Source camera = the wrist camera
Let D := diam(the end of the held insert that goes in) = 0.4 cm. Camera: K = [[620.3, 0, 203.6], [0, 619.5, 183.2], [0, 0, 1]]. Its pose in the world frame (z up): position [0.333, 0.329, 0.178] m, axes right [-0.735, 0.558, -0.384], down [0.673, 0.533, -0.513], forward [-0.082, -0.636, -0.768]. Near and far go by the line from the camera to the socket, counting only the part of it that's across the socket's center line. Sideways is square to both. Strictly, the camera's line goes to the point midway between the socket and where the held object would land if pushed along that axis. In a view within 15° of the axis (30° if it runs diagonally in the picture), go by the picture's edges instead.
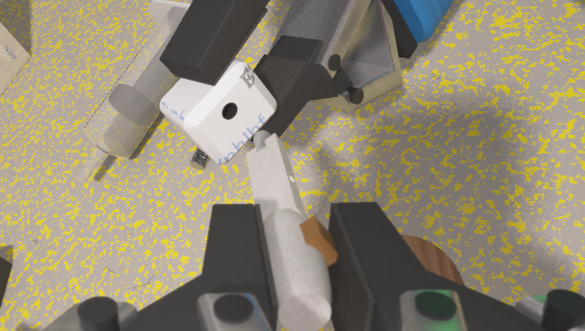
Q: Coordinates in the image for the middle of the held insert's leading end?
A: [262, 138]

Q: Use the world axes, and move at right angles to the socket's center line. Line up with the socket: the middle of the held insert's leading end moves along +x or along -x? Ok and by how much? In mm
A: 2 mm -x

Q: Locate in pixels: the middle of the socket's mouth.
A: [229, 111]

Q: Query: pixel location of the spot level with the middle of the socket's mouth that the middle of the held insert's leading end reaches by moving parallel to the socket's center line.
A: [219, 109]

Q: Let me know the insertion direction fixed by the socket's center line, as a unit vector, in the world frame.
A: [0.00, -0.98, -0.19]

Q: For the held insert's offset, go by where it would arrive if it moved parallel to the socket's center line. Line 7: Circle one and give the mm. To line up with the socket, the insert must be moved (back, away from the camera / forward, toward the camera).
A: Back, away from the camera, 3 mm

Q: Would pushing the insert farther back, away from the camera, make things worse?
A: No

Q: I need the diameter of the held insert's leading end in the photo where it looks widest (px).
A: 18

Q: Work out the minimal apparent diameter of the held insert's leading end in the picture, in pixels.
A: 16

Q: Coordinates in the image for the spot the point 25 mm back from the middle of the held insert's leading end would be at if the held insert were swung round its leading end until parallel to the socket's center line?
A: [336, 188]

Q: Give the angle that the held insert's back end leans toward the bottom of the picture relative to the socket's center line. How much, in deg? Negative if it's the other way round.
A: 17

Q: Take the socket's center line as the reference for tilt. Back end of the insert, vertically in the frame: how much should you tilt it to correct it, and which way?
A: 17°, up

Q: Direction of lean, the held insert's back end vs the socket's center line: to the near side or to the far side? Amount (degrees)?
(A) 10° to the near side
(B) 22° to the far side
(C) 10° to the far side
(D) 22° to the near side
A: D

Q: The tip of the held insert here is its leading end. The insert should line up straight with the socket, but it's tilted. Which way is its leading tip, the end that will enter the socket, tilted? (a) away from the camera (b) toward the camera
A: a

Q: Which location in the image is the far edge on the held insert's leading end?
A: [268, 143]

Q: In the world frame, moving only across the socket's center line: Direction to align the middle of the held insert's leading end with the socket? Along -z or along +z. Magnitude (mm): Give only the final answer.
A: 2 mm -z

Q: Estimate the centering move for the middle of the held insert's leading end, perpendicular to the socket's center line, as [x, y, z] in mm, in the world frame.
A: [-1.8, 0.4, -2.2]

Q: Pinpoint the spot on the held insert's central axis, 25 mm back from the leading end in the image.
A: [276, 196]

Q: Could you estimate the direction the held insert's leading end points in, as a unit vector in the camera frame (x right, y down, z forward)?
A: [-0.02, -0.49, 0.87]

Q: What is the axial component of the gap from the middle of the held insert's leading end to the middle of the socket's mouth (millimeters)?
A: 19

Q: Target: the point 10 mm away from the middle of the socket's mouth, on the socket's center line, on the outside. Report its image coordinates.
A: [251, 125]

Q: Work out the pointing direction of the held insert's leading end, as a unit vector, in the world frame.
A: [-0.38, -0.83, -0.41]
